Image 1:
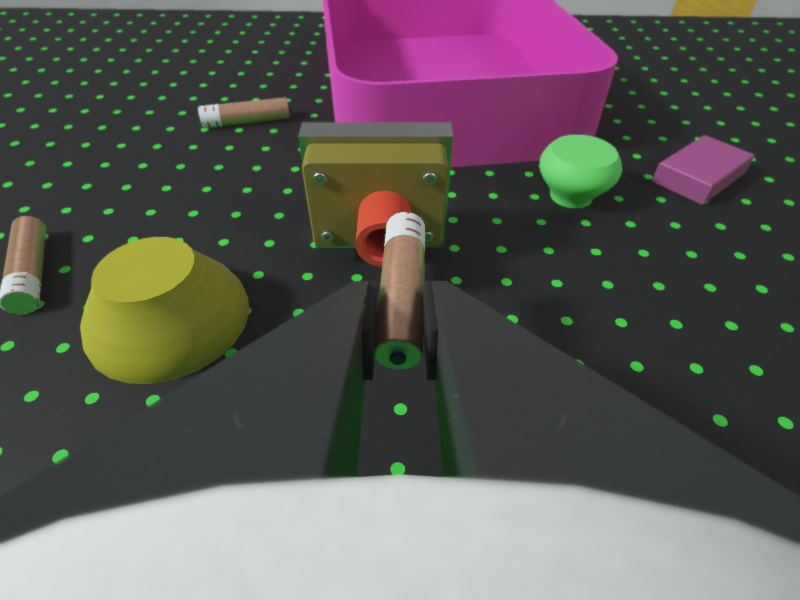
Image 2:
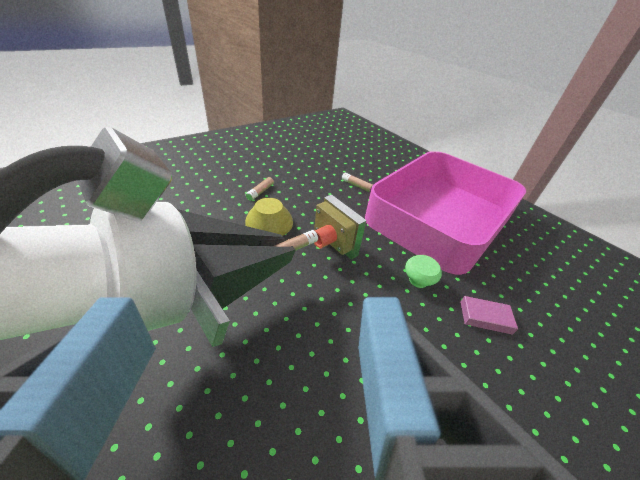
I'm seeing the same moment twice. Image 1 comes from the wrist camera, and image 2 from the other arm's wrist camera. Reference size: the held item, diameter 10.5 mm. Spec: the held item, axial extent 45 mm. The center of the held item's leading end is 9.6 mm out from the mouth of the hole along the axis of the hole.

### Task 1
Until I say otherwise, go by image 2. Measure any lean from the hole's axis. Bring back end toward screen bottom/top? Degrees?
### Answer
Toward screen bottom, 2.1°

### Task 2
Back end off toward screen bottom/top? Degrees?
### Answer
Toward screen top, 2.1°

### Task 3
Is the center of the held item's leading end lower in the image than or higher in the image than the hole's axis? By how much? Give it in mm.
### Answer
higher, 4.3 mm

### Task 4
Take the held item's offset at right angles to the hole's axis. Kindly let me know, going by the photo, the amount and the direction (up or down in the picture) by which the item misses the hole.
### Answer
Up, 4.3 mm

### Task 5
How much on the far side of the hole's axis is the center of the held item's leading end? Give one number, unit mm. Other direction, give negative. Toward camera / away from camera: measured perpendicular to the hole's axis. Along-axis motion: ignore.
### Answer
-15.4

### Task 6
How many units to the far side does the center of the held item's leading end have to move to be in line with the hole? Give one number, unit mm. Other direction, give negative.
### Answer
15.4

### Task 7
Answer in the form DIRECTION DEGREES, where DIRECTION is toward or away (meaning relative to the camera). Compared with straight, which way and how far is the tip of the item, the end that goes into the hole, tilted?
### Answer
toward 1.6

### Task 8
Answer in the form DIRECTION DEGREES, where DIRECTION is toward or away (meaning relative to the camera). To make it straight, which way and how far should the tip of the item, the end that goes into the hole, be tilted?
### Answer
away 1.6

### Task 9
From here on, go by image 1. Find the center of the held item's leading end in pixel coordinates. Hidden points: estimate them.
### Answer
(405, 227)

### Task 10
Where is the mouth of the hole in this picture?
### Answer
(383, 245)

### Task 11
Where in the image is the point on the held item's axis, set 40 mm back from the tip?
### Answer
(398, 341)

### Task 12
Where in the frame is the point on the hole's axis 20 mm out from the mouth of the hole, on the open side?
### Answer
(382, 292)

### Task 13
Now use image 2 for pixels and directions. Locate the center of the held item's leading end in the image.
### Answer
(314, 235)

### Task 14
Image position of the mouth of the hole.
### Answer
(317, 239)

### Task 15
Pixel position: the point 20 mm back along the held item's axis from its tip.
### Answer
(295, 243)

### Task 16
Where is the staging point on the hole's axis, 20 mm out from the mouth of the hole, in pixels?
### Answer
(299, 248)

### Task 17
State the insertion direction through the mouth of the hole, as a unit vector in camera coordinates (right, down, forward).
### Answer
[0.77, -0.37, 0.51]

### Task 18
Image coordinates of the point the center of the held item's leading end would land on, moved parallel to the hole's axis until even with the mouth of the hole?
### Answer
(323, 231)

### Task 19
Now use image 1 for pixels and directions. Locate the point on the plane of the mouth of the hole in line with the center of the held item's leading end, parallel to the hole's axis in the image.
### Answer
(405, 206)
